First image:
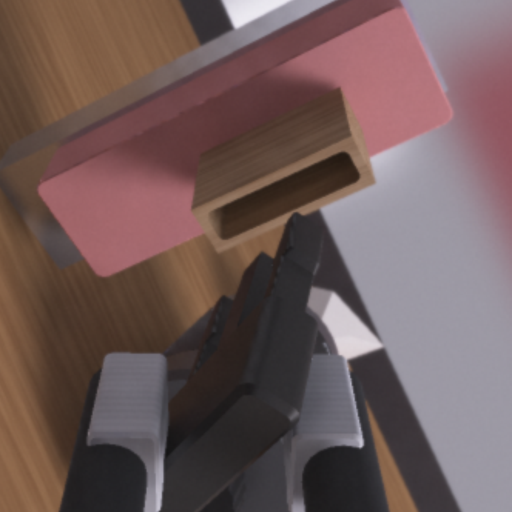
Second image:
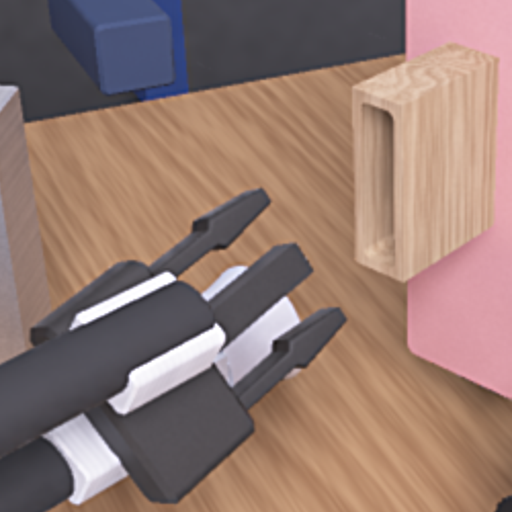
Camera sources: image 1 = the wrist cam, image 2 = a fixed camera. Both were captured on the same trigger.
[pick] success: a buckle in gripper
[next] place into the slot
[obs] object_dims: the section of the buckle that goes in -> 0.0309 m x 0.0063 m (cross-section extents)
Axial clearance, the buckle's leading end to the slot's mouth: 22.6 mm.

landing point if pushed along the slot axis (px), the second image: (382, 207)
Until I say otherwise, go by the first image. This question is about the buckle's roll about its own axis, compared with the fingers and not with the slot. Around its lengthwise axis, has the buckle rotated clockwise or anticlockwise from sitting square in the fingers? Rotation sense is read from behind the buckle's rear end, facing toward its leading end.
clockwise
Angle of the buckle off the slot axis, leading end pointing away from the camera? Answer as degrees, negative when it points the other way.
-5
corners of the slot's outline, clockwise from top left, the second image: (360, 100), (393, 113), (394, 269), (363, 255)
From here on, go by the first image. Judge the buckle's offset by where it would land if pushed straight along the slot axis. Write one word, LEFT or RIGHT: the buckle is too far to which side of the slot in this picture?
LEFT
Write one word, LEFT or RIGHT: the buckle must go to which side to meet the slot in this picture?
RIGHT
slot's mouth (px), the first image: (282, 197)
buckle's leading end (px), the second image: (296, 256)
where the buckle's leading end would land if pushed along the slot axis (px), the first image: (267, 208)
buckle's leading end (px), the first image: (267, 268)
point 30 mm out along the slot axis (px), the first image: (285, 278)
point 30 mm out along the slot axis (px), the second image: (259, 252)
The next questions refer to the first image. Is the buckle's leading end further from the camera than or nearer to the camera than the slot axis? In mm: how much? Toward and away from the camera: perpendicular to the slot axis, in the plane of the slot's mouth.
further, 3 mm
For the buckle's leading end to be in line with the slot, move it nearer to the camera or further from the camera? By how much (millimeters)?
nearer, 3 mm
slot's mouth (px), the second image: (378, 187)
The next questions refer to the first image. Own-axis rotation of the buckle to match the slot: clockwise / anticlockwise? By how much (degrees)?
clockwise, 29°
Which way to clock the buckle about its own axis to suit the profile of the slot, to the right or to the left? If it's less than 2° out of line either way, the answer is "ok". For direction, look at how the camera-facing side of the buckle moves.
right
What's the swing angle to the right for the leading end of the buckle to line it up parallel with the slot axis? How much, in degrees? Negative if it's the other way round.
-11
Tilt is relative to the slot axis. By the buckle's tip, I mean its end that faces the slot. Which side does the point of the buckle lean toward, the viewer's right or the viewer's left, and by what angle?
The viewer's right, 11°
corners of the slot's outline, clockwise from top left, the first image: (204, 214), (346, 148), (362, 179), (221, 242)
